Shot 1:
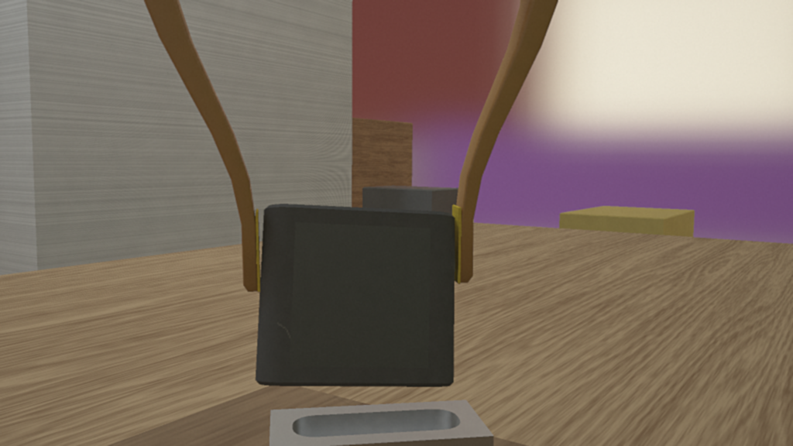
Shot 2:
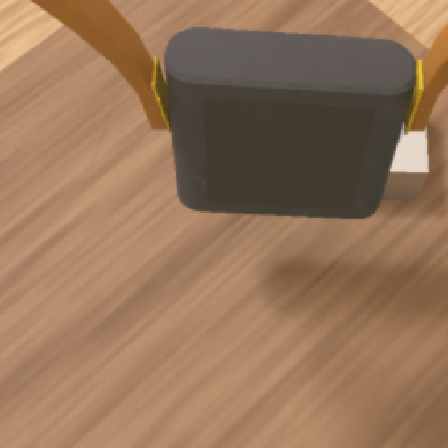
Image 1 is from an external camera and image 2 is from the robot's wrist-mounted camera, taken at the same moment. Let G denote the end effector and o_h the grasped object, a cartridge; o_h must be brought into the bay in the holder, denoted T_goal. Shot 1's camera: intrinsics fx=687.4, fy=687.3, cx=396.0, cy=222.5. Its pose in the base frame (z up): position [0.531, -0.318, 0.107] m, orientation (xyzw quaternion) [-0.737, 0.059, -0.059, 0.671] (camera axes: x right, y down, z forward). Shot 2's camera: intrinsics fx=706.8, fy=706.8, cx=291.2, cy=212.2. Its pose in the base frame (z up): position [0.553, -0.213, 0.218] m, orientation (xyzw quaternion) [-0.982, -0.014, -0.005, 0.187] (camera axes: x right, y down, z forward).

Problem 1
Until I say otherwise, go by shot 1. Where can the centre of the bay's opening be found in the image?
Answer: [377, 422]
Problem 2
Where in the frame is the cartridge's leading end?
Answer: [355, 384]
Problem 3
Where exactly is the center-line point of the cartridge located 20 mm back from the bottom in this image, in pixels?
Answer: [357, 309]
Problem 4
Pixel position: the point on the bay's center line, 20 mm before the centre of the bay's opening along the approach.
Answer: [377, 362]
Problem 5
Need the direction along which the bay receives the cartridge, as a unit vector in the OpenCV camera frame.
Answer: [-0.01, 1.00, 0.09]
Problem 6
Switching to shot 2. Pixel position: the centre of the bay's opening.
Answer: [317, 122]
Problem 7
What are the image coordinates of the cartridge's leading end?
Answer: [279, 191]
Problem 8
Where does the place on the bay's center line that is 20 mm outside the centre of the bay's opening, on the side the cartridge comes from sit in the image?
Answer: [320, 89]
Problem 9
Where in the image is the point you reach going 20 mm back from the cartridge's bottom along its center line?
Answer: [284, 141]
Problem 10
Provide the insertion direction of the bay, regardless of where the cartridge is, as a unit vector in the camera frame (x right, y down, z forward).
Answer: [-0.01, 0.37, 0.93]
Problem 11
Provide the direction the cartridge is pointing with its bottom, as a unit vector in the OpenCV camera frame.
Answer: [-0.07, 0.58, 0.81]
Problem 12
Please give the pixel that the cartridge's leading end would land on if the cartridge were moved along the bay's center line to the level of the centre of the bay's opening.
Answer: [279, 224]
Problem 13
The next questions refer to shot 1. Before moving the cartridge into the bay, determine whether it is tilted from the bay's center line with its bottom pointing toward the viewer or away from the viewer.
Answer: Toward
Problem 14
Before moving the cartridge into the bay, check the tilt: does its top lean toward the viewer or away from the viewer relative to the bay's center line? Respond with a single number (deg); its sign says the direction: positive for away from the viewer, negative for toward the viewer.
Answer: +14
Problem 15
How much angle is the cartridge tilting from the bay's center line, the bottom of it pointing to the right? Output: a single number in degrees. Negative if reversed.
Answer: -1
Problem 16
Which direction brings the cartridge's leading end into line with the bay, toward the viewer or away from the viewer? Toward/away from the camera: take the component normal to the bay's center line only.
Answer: Away
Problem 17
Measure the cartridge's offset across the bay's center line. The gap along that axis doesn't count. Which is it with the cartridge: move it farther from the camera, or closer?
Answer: Move it farther from the camera, 35.5 mm.
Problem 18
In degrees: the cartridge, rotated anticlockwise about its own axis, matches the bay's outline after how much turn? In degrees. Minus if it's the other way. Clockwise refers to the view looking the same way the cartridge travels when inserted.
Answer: 0
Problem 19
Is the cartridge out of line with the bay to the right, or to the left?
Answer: left
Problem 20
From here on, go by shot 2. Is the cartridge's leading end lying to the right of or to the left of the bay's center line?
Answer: Left
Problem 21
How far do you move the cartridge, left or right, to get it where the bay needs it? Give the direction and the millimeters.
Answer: 9.7 mm right
